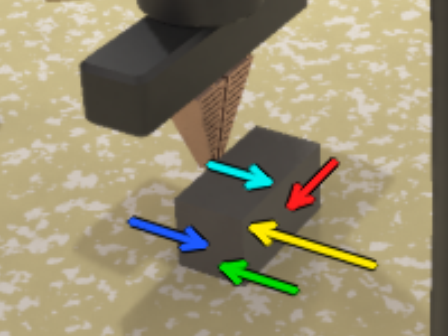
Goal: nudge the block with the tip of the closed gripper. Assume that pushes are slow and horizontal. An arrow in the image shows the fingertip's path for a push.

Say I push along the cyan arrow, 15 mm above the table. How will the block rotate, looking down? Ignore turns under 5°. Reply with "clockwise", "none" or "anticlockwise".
clockwise

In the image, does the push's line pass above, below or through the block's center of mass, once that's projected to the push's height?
Above it

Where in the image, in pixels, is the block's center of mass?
[250, 203]

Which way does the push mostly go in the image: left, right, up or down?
right

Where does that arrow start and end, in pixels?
From [210, 164] to [267, 181]
